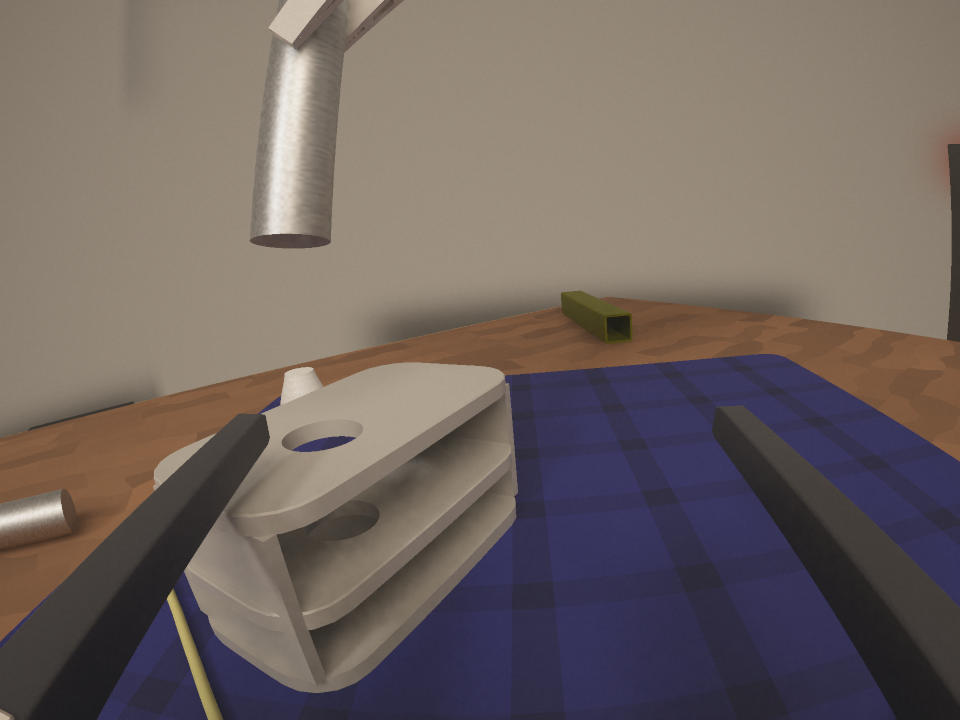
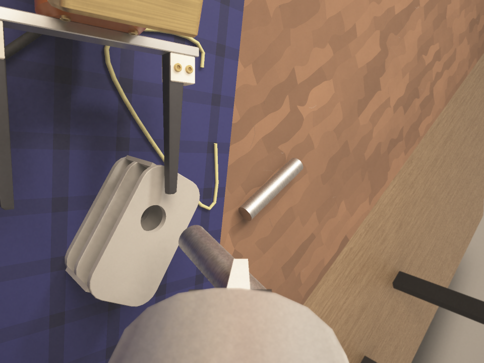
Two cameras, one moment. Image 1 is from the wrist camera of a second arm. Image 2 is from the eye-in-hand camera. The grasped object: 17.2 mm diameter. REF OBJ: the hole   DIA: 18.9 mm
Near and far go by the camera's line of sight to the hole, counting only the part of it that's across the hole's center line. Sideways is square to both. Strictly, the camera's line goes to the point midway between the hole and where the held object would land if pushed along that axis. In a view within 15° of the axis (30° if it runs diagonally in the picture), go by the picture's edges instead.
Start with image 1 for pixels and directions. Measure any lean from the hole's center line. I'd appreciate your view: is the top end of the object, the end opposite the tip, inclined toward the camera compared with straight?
No
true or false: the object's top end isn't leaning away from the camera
false
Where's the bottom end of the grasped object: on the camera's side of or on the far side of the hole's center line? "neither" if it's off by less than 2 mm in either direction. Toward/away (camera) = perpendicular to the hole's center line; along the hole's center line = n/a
neither
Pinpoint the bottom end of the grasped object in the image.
(290, 241)
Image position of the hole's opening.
(322, 434)
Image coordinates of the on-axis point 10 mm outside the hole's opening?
(313, 392)
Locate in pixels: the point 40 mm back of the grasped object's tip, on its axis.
(304, 70)
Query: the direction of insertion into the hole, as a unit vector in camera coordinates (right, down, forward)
[0.10, 0.96, 0.25]
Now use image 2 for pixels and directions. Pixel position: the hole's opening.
(153, 218)
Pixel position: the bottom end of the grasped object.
(191, 238)
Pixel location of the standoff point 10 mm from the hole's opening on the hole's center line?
(161, 223)
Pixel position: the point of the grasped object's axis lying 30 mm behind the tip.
(219, 267)
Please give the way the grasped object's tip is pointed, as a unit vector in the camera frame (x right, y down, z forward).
[-0.59, -0.40, 0.71]
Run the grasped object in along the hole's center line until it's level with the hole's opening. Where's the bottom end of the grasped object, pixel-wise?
(153, 218)
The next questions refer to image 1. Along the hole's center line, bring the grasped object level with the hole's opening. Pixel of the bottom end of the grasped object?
(322, 434)
